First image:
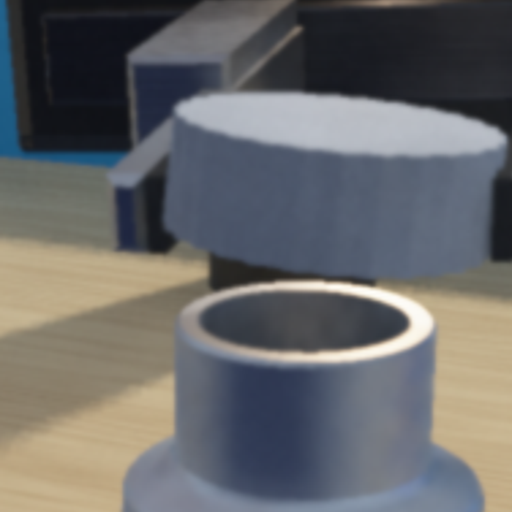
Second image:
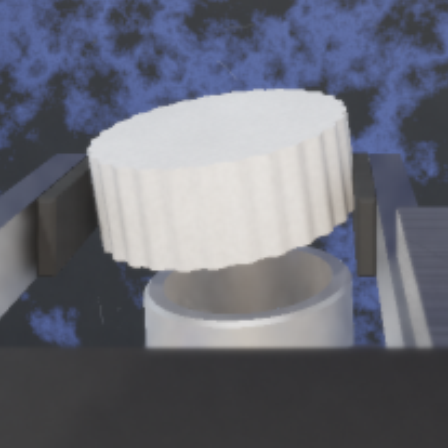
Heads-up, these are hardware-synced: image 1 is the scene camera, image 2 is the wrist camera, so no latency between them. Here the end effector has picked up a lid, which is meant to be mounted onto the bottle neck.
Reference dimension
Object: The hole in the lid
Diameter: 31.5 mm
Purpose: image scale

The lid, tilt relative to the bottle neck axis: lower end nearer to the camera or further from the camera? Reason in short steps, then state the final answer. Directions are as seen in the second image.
If it were straight, the lid would be seen about 72° from end-on
It's seen about 70° from end-on
Its back end leans 72 - 70 = 2° nearer to the camera, so its lower end points further from the camera
So: Further
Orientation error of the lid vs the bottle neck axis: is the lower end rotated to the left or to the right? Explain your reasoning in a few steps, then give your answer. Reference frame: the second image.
Lower end at (231, 213)
10 mm back along its center line: (222, 147)
If it were straight, that would be at (228, 145)
The difference has a component of 6.1 px to the left
At about 6.89 px/mm, that's 6.1 / 6.89 = 0.9 mm
Its back end leans asin(0.9 / 10) = 5° that way, so its lower end points to the right
So: Right
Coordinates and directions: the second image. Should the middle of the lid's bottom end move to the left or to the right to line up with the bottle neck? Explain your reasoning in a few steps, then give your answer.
Lower end at (231, 213), bottle neck at (248, 277)
Gap along the axis ≈ 10.1 mm
Pushed straight on, it lands at (234, 281)
Its miss has a component of 13.9 px to the left
Scale that way ≈ 6.81 px/mm
Offset = 13.9 / 6.81 = 2.0 mm
So: Right
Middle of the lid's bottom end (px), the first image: (324, 235)
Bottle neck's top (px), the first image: (304, 319)
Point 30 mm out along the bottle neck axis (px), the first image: (309, 67)
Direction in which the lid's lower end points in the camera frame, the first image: [-0.06, 0.95, 0.32]
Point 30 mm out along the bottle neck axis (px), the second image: (238, 76)
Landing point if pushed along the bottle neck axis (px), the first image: (322, 318)
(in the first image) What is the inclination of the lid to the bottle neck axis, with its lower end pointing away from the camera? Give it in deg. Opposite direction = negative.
-3
